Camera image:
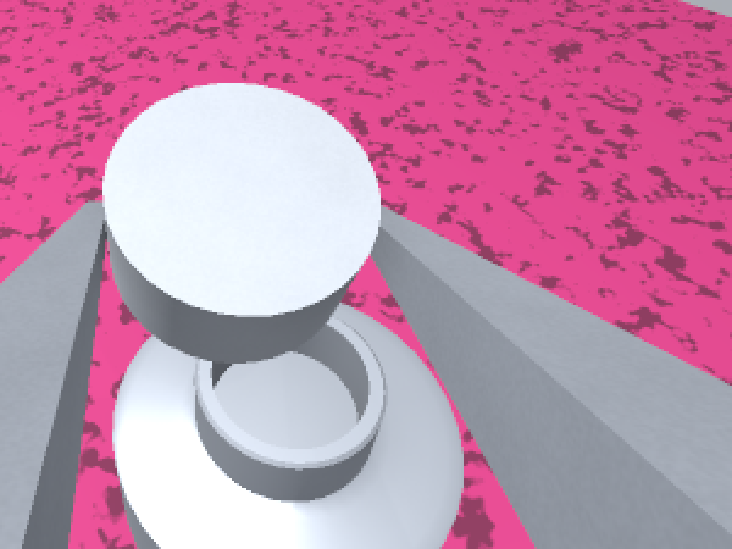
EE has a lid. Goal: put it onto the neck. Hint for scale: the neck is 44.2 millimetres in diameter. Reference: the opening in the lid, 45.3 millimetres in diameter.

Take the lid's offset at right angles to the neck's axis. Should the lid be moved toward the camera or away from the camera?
toward the camera

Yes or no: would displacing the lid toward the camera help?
Yes

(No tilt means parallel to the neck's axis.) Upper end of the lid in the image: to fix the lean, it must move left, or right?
left

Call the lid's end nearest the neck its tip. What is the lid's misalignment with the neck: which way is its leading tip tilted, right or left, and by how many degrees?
Left, 5.8 degrees

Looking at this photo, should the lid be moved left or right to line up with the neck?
It should be moved right.

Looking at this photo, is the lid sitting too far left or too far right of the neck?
It's sitting too far left.

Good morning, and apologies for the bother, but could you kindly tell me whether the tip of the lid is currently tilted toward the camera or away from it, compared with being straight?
Away
